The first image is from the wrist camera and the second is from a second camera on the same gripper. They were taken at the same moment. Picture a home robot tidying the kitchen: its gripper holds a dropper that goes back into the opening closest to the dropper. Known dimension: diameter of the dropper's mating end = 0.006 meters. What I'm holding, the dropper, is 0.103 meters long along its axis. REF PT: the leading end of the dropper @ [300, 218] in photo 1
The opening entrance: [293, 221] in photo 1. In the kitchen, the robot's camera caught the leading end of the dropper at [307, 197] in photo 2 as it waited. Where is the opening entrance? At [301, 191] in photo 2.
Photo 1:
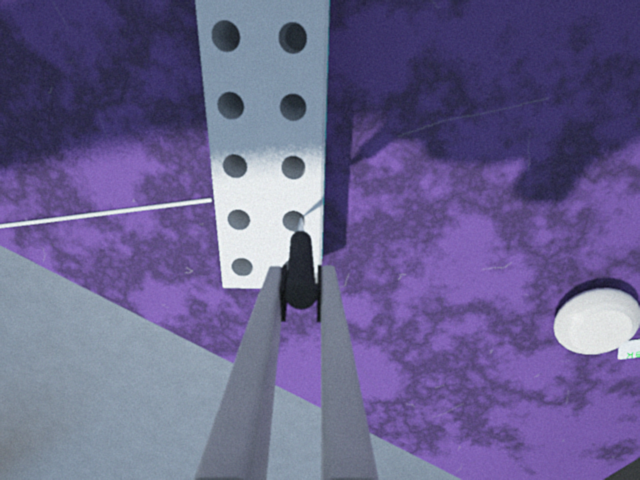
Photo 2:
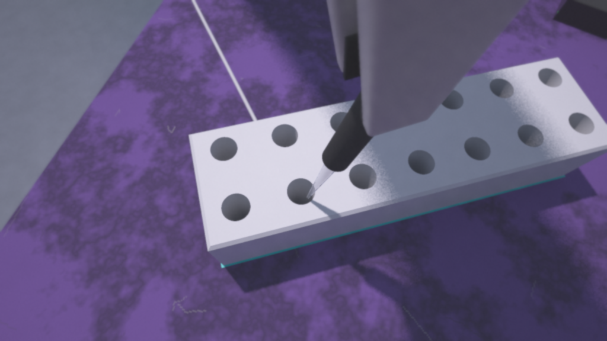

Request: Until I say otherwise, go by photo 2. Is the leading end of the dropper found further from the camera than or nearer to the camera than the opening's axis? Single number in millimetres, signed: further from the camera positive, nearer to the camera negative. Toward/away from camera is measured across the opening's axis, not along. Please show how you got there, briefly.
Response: Photo 2: tip at [307, 197], opening at [301, 191]
Photo 1: tip at [300, 218], opening at [293, 221]
Let g be the gap along the axis, d the offset away from photo 2's camera, and s the offset to the right in photo 2
s ≈ 3.6 mm
In photo 2 it looks -2.4 mm out along the axis: 0.35 g + 0.94 d - 0.03 s = -2.4
In photo 1 it looks -1.9 mm out along the axis: 0.41 g - 0.25 d - 0.88 s = -1.9
Solving: g = 1.3 mm, d = -2.9 mm
=> -2.9

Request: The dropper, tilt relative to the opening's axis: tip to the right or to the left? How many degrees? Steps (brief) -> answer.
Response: Tip at [307, 197]
50 mm back along its center line: [342, 149]
If it were straight, that would be at [316, 147]
The difference has a component of 26.1 px to the right
At about 3.0 px/mm, that's 26.1 / 3.0 = 8.7 mm
Its rear end leans asin(8.7 / 50) = 10° that way, so its tip points to the left
=> left, 10°

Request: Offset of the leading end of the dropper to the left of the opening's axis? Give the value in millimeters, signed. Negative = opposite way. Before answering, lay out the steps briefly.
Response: Tip at [307, 197], opening at [301, 191]
Gap along the axis ≈ 1.2 mm
Pushed straight in, it lands at [307, 198]
Its miss has a component of 7.7 px to the right
Scale that way ≈ 2.14 px/mm
Offset = 7.7 / 2.14 = 3.6 mm
=> -3.6
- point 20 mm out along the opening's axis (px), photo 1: [291, 236]
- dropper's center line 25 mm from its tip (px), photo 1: [300, 230]
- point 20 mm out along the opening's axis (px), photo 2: [302, 174]
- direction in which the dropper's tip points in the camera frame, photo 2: [-0.21, 0.40, 0.89]
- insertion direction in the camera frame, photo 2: [-0.04, 0.41, 0.91]
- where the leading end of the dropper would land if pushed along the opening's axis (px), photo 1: [300, 217]

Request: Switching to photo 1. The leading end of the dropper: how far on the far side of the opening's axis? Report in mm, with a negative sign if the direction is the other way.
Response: -2.6
